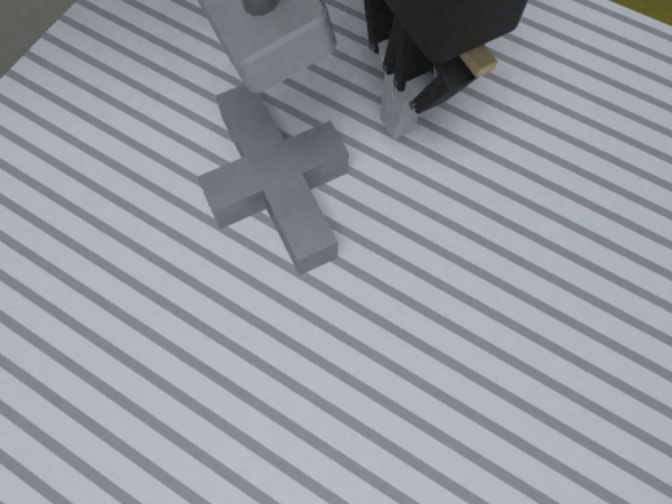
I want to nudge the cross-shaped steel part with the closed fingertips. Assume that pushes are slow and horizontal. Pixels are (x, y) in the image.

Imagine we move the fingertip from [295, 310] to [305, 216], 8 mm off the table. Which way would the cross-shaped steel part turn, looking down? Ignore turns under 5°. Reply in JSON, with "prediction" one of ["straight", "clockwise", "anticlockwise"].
{"prediction": "anticlockwise"}
